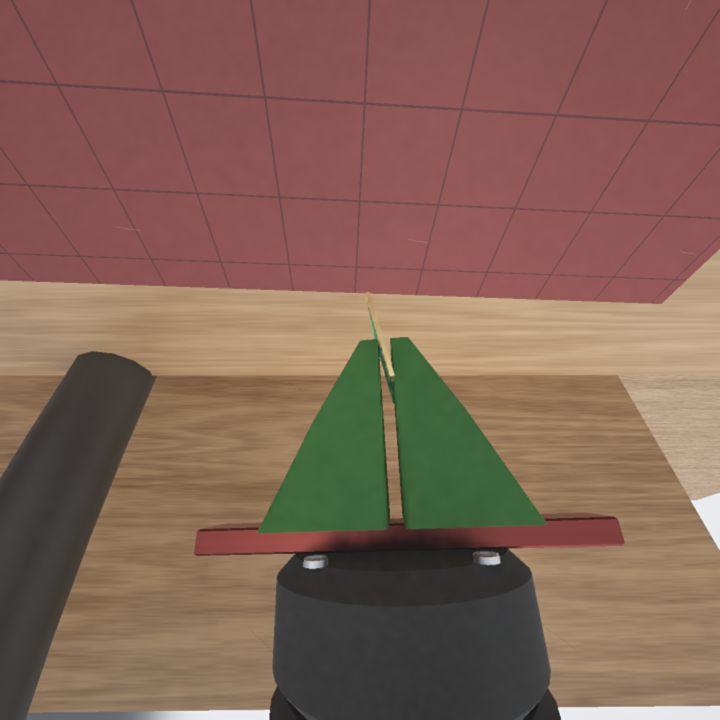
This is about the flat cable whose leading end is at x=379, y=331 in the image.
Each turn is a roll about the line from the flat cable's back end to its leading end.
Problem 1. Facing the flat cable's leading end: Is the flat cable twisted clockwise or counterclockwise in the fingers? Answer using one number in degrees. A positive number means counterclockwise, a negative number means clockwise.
11
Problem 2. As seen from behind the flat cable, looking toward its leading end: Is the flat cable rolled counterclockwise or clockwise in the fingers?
clockwise
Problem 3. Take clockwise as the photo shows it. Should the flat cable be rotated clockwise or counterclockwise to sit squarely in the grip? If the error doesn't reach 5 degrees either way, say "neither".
clockwise
